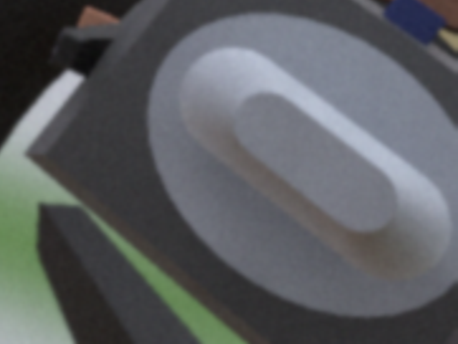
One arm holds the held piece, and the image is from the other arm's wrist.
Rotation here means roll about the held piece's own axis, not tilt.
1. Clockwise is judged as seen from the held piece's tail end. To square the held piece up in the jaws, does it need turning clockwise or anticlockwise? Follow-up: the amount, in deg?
15.0° clockwise
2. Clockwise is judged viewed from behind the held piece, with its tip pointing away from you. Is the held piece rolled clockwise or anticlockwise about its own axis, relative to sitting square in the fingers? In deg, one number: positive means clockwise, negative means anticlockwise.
-15.0
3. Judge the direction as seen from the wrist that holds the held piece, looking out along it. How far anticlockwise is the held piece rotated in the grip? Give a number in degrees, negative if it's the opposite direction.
15.0
